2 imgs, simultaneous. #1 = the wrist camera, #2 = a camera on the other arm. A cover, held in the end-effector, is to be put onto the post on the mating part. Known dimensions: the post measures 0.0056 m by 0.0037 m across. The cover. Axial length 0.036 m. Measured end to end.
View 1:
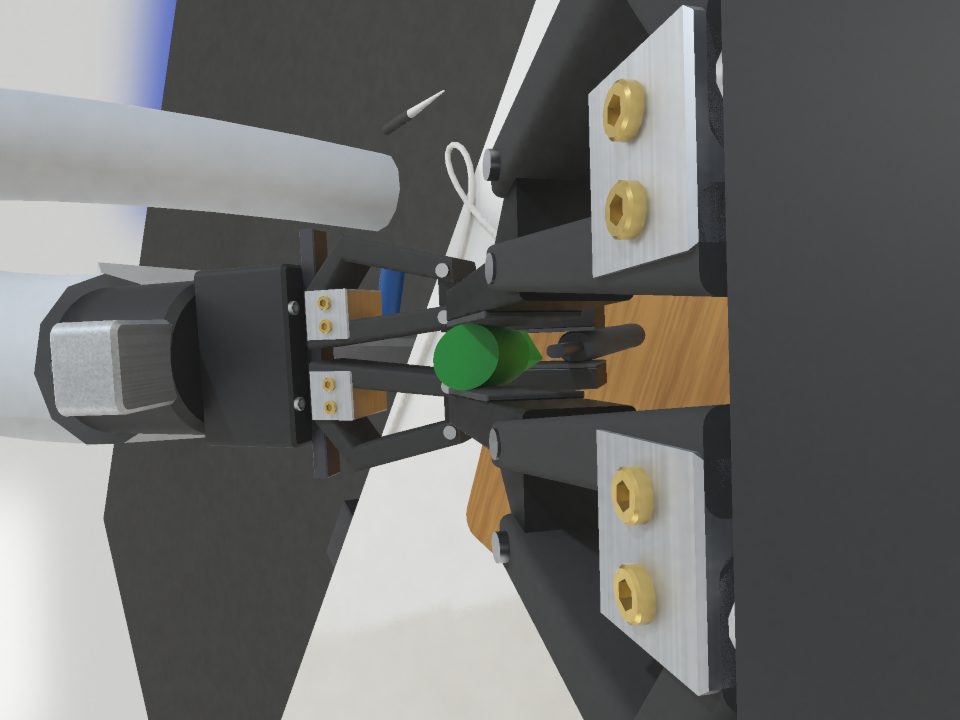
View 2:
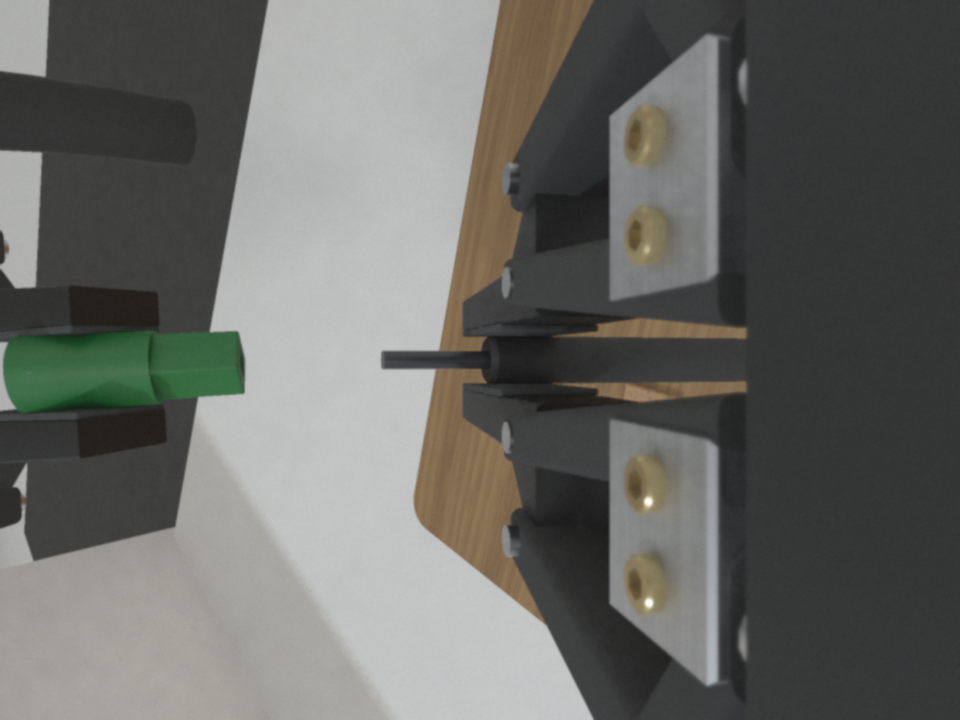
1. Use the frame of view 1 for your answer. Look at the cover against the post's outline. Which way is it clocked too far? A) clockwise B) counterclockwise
B
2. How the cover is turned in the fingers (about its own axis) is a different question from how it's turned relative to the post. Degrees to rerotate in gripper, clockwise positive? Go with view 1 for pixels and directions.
+31°
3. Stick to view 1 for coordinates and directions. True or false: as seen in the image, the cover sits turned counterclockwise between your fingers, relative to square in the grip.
True
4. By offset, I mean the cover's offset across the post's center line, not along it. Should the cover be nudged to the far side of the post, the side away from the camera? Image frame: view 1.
No
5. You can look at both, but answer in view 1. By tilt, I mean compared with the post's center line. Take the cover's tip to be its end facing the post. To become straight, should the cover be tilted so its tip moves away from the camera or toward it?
It should be tilted so its tip moves toward the camera.
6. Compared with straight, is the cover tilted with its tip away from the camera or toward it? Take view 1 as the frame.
It's tilted with its tip away from the camera.
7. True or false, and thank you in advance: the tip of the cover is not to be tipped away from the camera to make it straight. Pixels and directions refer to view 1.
True
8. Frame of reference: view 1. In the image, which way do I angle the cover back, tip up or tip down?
Tip up
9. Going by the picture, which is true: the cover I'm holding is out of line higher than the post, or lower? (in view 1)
higher
